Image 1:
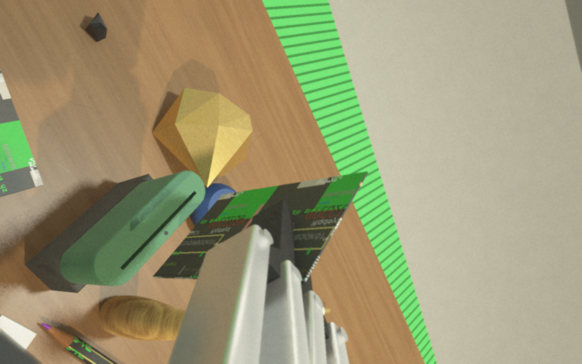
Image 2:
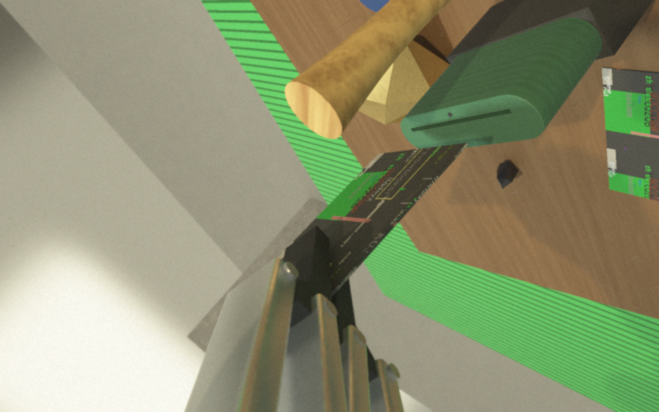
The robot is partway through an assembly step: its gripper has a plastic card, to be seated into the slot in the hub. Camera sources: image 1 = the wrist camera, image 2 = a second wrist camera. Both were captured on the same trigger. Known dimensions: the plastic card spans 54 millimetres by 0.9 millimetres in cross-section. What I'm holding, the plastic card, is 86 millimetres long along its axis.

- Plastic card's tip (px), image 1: [190, 232]
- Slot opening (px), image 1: [161, 227]
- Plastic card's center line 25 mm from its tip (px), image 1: [225, 230]
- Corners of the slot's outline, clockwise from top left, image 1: [194, 191], [196, 193], [123, 269], [120, 266]
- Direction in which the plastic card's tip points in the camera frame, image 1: [-0.74, 0.12, 0.67]
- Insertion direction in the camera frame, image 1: [-0.70, 0.13, 0.71]
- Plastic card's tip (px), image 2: [418, 149]
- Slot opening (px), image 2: [455, 121]
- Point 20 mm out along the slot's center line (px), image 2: [426, 156]
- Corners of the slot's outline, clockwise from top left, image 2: [411, 128], [508, 109], [511, 113], [413, 131]
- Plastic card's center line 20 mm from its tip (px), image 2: [384, 185]
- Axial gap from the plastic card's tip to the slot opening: 21.4 mm
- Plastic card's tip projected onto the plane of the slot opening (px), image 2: [449, 112]
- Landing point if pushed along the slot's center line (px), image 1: [167, 235]
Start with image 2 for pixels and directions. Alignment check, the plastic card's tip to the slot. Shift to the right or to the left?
Right
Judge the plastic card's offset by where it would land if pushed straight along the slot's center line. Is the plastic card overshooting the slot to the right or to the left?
left
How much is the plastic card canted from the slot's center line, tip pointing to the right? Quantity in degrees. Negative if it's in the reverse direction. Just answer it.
3
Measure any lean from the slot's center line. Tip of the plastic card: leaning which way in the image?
Right
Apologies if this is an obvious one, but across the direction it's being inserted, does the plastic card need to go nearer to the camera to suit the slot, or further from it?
further
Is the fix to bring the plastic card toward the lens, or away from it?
Away from the lens, 2.4 mm.
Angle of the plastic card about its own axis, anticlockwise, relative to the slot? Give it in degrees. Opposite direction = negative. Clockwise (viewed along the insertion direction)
1
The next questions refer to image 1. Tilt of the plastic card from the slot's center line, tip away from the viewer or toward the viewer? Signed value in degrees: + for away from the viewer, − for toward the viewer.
-3
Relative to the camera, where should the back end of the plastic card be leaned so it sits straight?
Toward the camera
